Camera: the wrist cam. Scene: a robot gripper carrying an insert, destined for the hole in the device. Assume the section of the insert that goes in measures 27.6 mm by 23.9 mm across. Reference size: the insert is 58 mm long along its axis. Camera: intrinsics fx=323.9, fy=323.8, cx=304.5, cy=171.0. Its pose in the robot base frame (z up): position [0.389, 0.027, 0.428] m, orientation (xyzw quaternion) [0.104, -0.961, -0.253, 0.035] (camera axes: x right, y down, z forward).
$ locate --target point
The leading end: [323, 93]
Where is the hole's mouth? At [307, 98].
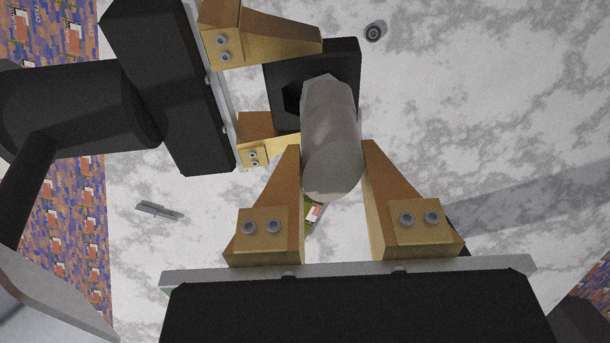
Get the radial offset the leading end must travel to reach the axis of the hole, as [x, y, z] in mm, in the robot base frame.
[7.5, 5.2, -1.2]
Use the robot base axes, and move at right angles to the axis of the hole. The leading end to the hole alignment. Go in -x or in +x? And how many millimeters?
+x, 7.5 mm
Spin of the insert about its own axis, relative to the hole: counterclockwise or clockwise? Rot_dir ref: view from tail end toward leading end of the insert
Clockwise
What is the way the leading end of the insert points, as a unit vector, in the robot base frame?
[0.09, -0.32, -0.94]
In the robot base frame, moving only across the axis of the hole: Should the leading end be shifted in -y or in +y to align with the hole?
+y
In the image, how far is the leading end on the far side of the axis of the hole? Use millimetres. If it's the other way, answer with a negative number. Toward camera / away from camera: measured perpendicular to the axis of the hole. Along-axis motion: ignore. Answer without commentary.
-2.9
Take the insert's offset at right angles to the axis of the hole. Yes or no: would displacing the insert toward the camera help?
No
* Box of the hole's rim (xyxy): [281, 75, 332, 119]
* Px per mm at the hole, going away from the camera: 1.5
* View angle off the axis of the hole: 36°
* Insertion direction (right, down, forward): [-0.02, -0.76, 0.65]
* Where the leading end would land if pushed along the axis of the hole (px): [323, 92]
